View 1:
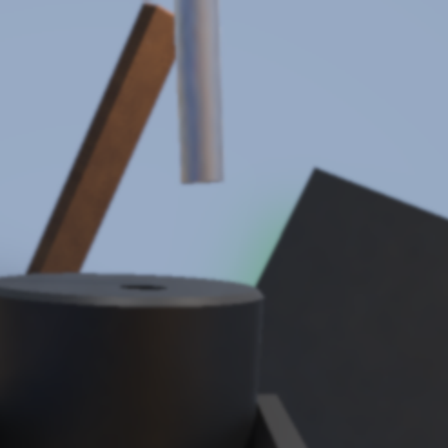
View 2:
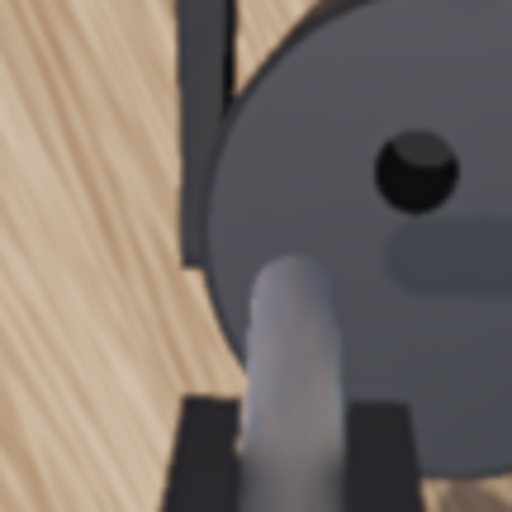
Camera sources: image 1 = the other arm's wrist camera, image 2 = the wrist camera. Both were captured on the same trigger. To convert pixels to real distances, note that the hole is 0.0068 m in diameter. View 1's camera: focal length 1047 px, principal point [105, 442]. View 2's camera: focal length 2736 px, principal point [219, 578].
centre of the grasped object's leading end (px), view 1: [202, 182]
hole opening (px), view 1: [143, 287]
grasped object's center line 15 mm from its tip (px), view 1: [198, 72]
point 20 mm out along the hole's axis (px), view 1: [148, 138]
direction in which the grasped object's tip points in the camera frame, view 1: [0.05, 0.98, 0.18]
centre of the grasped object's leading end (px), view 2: [294, 296]
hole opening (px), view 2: [416, 172]
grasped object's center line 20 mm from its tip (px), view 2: [293, 368]
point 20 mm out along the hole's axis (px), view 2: [406, 212]
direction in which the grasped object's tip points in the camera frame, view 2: [0.03, -0.34, 0.94]
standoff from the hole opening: 15 mm
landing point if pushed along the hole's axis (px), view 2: [309, 262]
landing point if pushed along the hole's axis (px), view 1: [197, 284]

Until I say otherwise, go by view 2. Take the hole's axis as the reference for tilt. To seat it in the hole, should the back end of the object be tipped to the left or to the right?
left

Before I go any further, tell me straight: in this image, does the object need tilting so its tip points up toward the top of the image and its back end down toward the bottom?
No

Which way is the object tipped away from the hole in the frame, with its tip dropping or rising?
rising

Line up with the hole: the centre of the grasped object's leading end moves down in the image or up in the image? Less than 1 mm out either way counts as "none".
up

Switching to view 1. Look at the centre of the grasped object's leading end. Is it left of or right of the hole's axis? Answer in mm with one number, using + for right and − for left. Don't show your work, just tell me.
8
